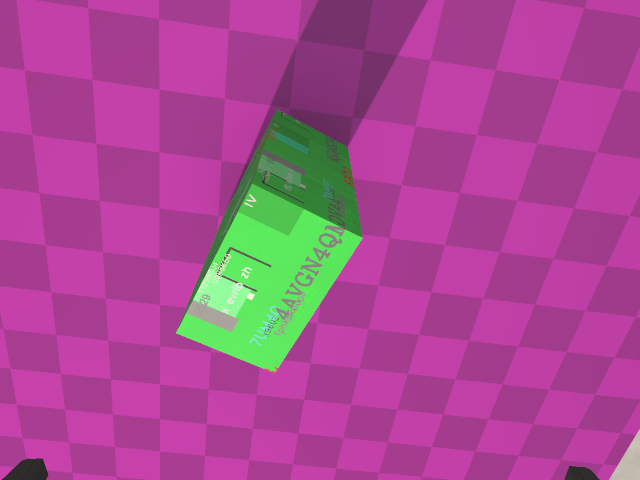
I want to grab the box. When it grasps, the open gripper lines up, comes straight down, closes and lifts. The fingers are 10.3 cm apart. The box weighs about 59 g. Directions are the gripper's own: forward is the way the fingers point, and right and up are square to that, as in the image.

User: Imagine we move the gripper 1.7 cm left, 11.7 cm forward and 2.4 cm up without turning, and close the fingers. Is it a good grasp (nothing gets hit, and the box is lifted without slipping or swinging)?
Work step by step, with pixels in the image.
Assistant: Open fingertips: (135, 158) and (405, 164)
Their height above the table: 5.4 cm
Way in: clear.
The fingers overlap it by 4.3 cm from their tips.
They meet a corner or a slope.
That's too steep for friction to hold.
Answer: No

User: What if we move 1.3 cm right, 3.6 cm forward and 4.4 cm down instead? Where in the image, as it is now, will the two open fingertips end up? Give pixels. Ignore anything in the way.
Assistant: (182, 464) and (522, 469)

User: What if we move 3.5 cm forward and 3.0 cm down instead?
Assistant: (128, 434) and (488, 440)

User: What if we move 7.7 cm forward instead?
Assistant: (157, 267) and (466, 273)

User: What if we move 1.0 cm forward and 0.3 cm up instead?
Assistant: (67, 416) and (547, 424)

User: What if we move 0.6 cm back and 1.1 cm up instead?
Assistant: (16, 450) and (594, 459)
